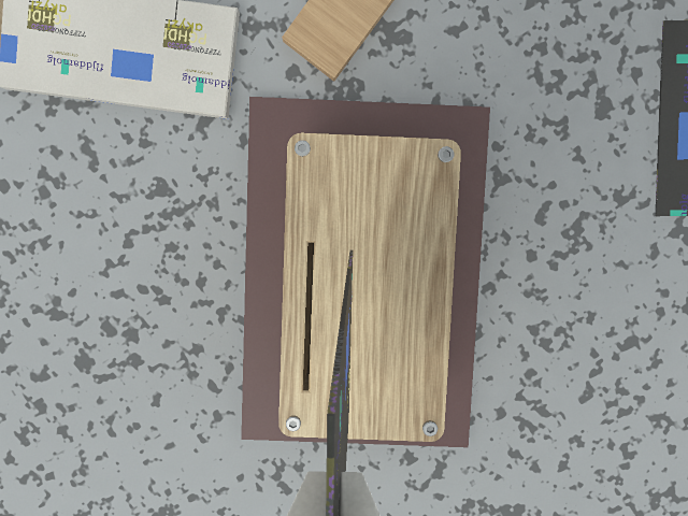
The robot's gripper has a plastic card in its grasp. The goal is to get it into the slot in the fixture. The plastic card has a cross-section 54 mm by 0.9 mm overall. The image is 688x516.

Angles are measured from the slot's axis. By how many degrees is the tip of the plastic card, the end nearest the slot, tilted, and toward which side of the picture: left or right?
2.9° to the right
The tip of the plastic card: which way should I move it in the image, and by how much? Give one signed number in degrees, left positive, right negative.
2.9°
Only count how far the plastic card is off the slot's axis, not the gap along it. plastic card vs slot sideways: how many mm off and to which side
14.5 mm, right
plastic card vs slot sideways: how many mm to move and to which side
14.5 mm, left
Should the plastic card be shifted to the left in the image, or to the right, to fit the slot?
It should be shifted to the left.
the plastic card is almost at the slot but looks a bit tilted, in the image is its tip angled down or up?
its tip is angled up.
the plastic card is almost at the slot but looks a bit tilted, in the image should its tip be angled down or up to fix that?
its tip should be angled down.
